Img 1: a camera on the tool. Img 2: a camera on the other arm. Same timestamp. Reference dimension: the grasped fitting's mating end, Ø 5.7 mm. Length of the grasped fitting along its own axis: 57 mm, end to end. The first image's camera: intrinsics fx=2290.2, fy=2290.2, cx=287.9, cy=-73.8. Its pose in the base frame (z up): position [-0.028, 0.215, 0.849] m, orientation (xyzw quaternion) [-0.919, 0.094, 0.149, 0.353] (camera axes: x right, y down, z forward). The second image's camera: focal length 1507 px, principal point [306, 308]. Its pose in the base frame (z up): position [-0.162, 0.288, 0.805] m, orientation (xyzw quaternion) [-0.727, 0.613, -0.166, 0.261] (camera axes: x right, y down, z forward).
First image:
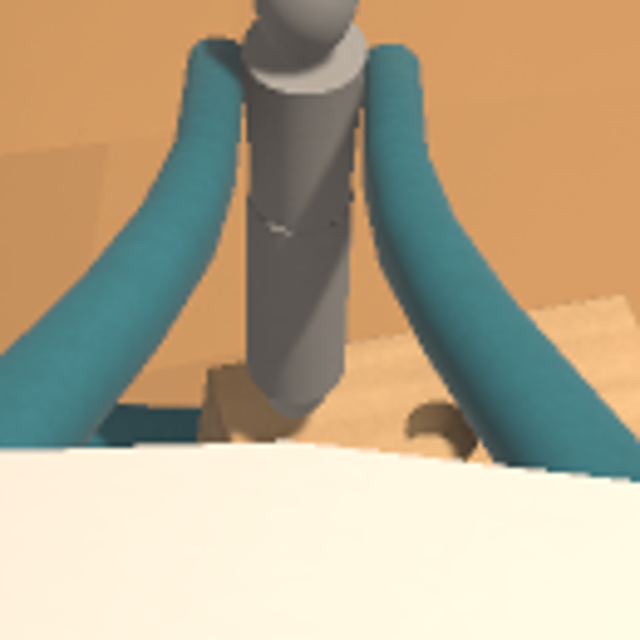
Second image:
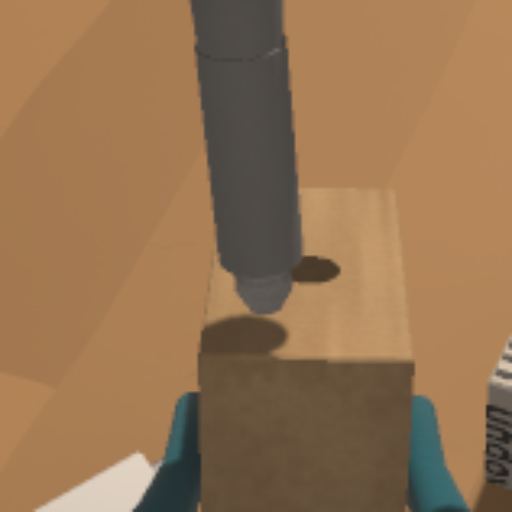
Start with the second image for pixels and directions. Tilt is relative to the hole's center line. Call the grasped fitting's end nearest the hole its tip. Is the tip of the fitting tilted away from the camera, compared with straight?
Yes
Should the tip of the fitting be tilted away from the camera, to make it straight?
No
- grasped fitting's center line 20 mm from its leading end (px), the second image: [248, 122]
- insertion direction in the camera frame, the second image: [-0.01, 0.88, 0.48]
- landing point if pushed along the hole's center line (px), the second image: [265, 326]
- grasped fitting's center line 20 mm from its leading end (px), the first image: [298, 256]
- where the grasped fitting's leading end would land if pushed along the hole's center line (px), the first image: [291, 416]
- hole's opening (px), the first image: [441, 433]
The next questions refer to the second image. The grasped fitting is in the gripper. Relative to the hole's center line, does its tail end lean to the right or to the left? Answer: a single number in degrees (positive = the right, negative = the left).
-4.6
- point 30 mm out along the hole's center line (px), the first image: [501, 231]
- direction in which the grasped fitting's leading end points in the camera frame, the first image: [-0.01, 0.72, 0.69]
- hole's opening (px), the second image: [309, 269]
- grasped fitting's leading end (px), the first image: [294, 401]
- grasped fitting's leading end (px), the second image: [265, 305]
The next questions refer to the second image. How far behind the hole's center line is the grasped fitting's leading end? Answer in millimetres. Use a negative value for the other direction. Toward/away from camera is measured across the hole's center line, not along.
-12.3
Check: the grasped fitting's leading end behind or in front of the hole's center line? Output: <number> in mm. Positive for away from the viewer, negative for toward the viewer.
-12.3
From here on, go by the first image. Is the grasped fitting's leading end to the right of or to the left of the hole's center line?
left
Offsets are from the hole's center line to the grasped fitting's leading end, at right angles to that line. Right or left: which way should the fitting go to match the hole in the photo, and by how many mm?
Right, 12.9 mm
